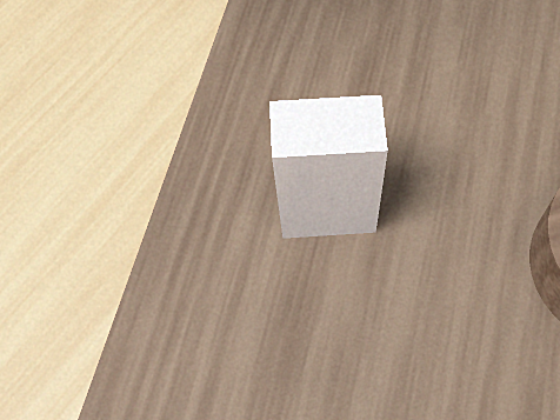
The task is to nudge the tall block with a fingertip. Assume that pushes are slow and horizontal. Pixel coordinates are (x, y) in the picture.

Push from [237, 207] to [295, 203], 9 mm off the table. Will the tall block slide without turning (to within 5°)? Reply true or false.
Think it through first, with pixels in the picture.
In the picture, it goes mostly right.
The center of mass is at [327, 173]. Projected to the push's height, it's at [327, 201].
The push's line passes through the center of mass.
Pushing right, through the center of mass, slides it with almost no turn.
Answer: true
